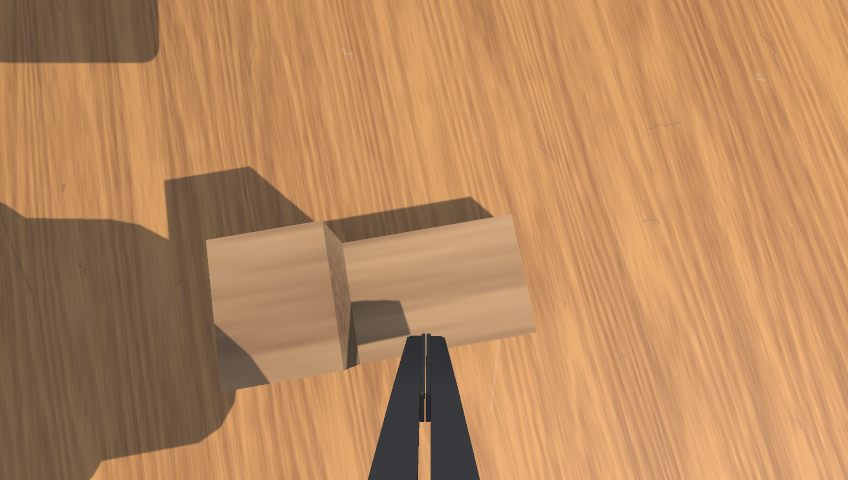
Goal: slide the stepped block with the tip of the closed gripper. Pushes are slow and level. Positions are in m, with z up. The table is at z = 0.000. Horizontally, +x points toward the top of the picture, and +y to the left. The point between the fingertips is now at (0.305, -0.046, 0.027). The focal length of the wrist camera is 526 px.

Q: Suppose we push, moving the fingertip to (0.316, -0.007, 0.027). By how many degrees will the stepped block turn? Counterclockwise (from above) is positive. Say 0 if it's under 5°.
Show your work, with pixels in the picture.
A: The push goes from (425, 346) to (265, 302).
In the picture, it goes mostly left.
The center of mass is at (354, 301). Projected to the push's height, it's at (348, 298).
The push's line passes below the center of mass.
Pushing left, below the center of mass, turns it clockwise.
Answer: -35

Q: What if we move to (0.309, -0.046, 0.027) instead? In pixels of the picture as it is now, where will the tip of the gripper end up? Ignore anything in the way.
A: (425, 329)

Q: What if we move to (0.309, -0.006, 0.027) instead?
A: (256, 330)

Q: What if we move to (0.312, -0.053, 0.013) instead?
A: (450, 319)
